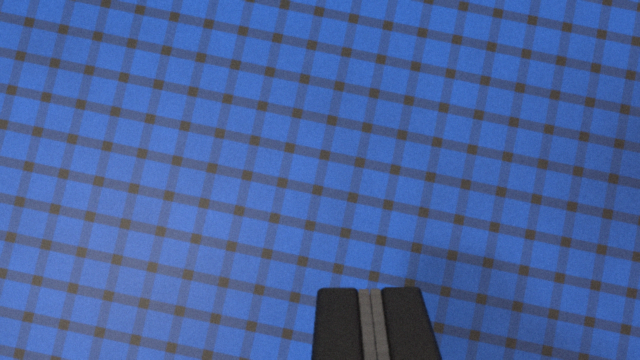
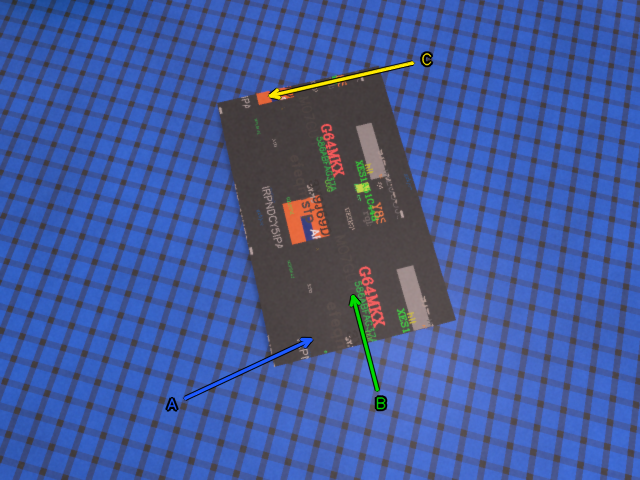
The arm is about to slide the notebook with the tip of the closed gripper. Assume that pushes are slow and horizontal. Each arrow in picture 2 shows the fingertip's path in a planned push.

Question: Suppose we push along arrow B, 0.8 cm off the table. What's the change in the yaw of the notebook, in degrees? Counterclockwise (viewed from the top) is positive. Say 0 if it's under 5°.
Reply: 0
